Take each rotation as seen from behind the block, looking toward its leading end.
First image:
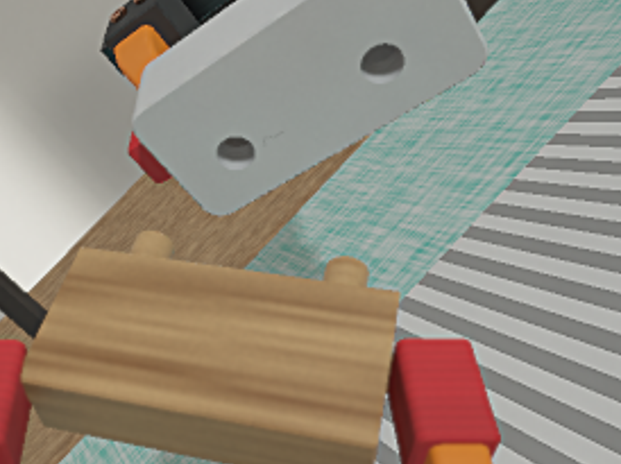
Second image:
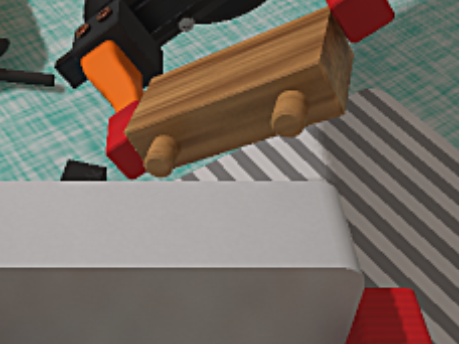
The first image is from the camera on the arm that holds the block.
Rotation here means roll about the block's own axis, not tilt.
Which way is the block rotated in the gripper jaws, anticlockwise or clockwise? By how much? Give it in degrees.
anticlockwise, 6°
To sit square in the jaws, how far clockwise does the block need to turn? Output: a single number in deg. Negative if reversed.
+6
